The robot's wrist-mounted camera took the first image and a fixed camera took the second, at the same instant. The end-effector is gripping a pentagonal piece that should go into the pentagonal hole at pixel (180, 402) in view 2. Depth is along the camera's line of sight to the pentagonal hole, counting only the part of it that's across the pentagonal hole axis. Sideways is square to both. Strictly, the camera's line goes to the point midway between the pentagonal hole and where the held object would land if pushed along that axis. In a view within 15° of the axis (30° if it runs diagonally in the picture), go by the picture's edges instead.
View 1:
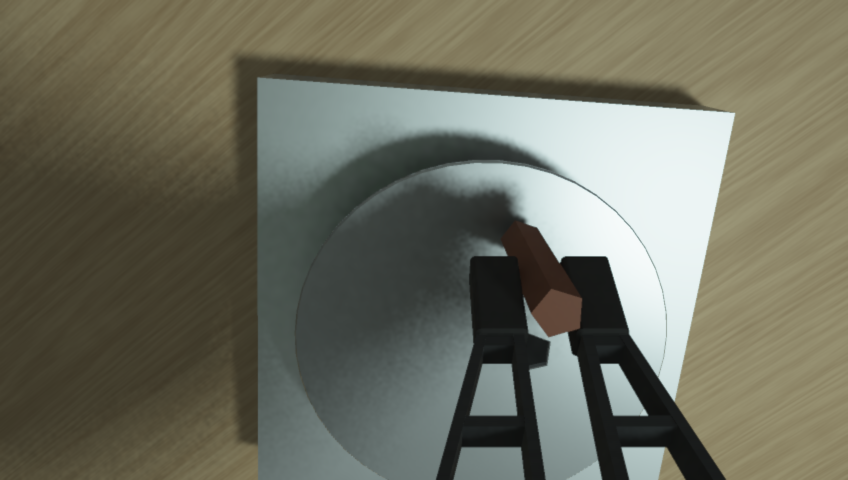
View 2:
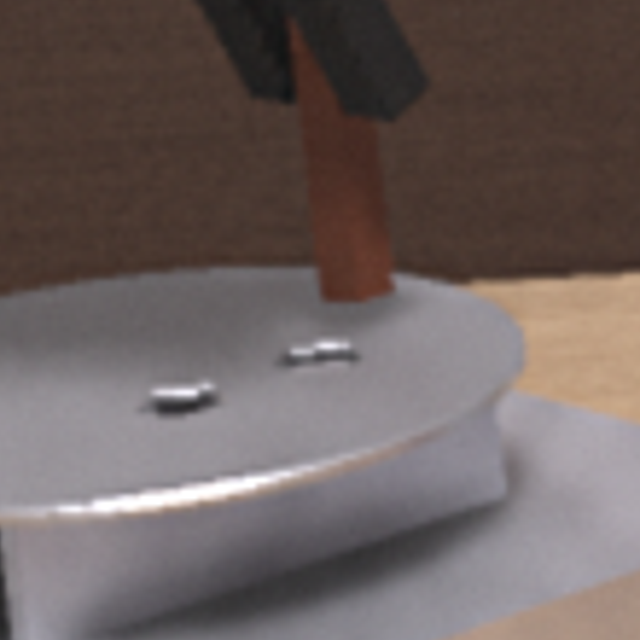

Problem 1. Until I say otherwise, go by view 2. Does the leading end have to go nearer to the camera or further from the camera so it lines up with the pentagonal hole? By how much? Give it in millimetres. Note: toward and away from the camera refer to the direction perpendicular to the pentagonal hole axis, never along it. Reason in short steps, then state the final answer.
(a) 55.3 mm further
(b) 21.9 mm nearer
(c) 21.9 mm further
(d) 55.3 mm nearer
View 2: leading end at (356, 292), pentagonal hole at (180, 402)
View 1: leading end at (520, 238), pentagonal hole at (530, 352)
Let g be the gap along the axis, d the offset away from view 2's camera, and s the offset to the right in view 2
s ≈ 20.9 mm
In view 2 it looks 9.6 mm out along the axis: 0.96 g + 0.28 d = 9.6
In view 1 it looks -24.3 mm out along the axis: 0.47 g - 0.74 d - 0.47 s = -24.3
Solving: g = 3.6 mm, d = 21.9 mm
So: b
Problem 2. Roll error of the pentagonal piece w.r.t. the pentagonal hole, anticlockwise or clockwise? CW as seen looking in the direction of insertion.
Anticlockwise
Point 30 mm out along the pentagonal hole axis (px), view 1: (554, 422)
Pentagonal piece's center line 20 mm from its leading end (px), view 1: (535, 268)
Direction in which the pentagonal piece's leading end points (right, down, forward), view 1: [-0.01, -0.29, 0.96]
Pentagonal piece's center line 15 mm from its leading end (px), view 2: (342, 164)
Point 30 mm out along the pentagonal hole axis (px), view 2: (148, 136)
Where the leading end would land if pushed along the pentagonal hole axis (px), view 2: (360, 325)
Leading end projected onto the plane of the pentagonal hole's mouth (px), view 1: (518, 233)
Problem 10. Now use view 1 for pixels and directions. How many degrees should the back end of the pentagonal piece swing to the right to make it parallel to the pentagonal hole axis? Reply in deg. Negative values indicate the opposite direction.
0
